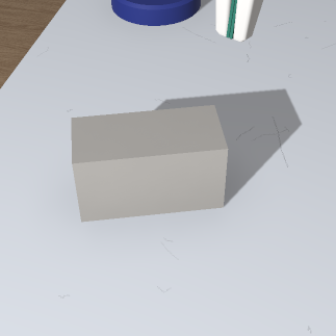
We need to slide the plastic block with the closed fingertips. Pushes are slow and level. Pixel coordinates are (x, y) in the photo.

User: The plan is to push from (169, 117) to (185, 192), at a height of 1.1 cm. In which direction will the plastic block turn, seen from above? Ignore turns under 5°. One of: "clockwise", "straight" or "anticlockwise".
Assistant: clockwise
